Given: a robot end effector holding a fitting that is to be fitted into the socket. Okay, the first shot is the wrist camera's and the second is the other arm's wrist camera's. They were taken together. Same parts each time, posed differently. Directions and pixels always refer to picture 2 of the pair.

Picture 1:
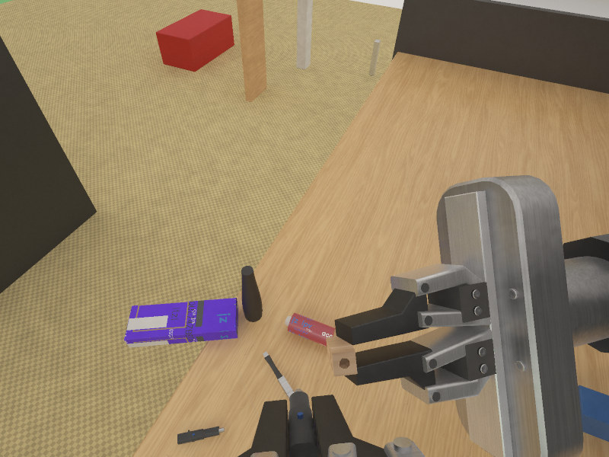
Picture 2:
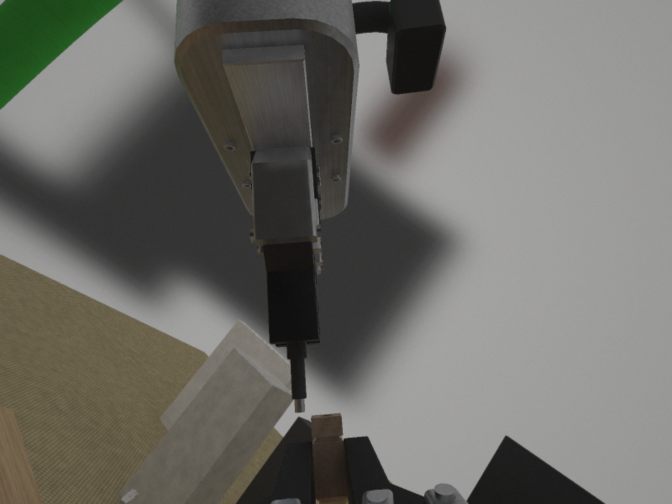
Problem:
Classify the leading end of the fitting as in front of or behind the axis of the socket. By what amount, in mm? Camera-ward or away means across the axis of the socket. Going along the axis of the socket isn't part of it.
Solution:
20 mm behind

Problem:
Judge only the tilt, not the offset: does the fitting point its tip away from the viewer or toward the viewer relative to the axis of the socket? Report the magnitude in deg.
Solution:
0.0°

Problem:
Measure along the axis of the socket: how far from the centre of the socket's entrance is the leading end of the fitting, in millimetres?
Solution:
0 mm

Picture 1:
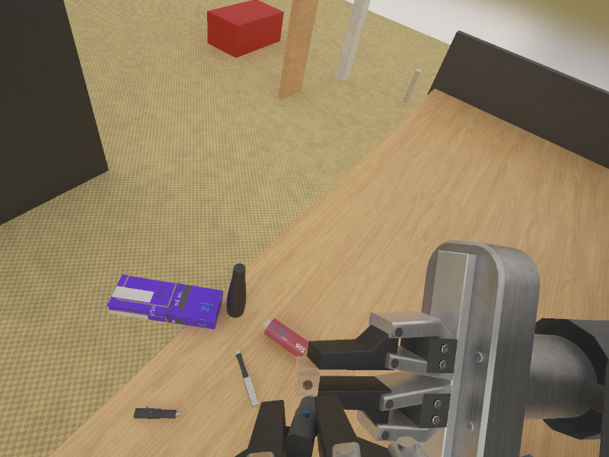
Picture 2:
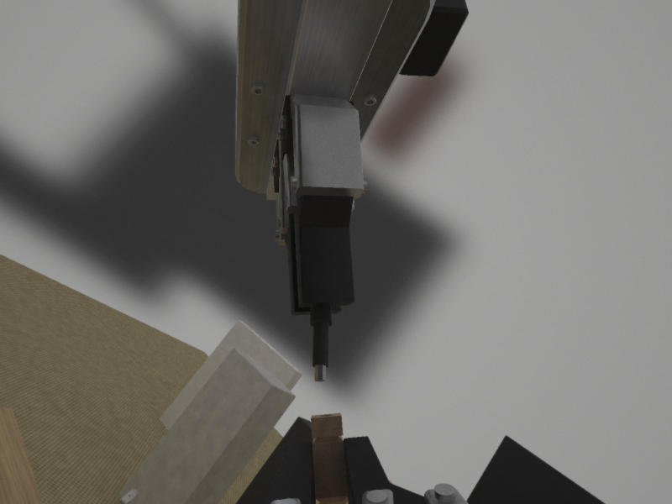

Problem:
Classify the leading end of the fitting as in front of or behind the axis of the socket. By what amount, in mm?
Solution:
1 mm in front

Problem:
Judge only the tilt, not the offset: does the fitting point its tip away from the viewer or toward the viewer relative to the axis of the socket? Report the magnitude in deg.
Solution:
9.6° toward

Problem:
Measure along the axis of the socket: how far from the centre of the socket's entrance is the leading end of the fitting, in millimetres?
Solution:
11 mm

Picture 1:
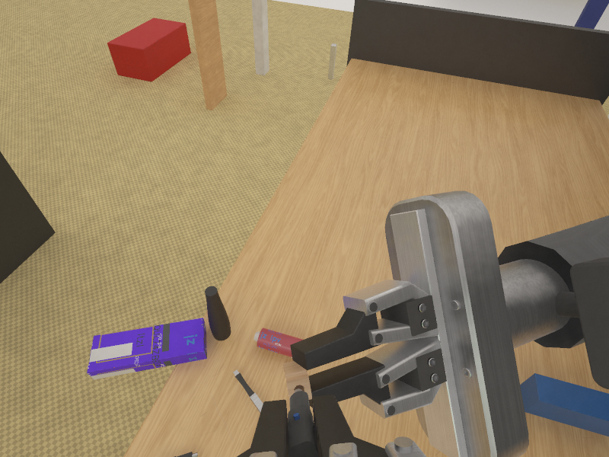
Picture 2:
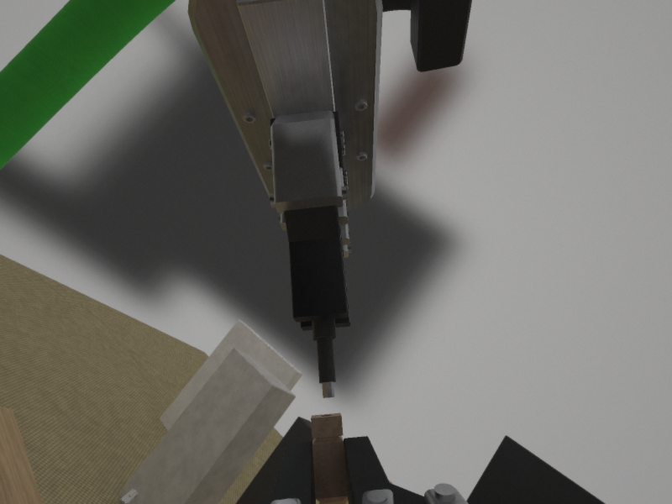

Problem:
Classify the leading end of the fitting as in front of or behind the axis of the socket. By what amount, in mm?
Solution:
1 mm behind

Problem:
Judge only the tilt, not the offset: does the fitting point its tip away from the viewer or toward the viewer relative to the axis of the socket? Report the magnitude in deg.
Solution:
4.4° toward

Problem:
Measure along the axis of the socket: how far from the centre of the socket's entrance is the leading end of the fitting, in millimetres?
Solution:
5 mm

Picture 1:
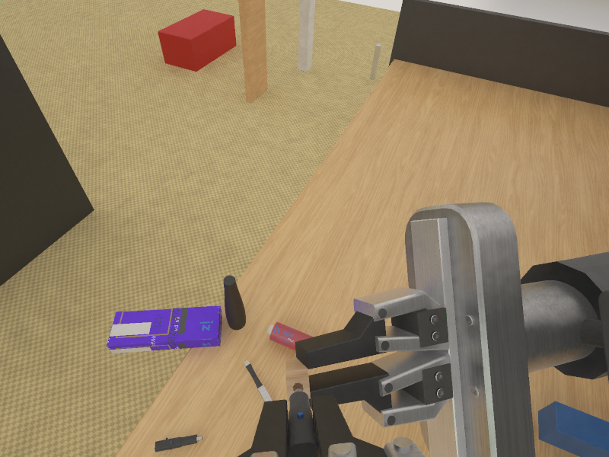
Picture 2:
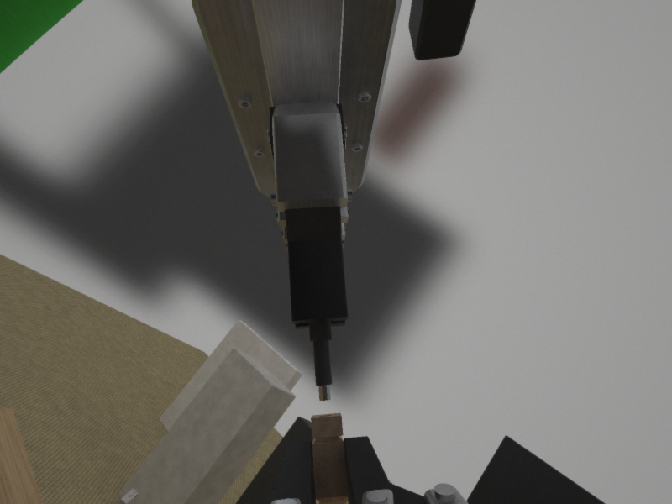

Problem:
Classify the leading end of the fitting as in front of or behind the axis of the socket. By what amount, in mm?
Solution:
0 mm

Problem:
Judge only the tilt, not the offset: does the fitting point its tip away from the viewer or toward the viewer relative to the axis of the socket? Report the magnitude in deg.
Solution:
0.0°

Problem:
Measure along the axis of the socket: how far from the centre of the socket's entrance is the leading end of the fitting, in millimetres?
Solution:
5 mm

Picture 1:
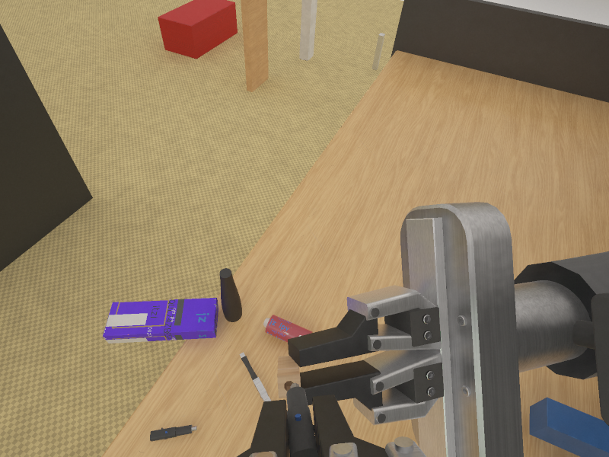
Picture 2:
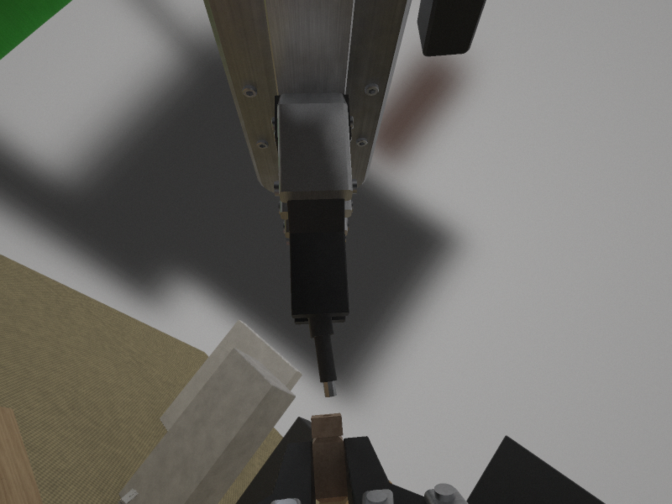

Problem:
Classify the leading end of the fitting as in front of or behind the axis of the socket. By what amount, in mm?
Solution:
2 mm in front

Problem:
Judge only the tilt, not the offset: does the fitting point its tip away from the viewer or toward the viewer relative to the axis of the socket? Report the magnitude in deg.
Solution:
2.4° away

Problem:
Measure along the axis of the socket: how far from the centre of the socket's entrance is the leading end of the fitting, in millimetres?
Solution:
6 mm
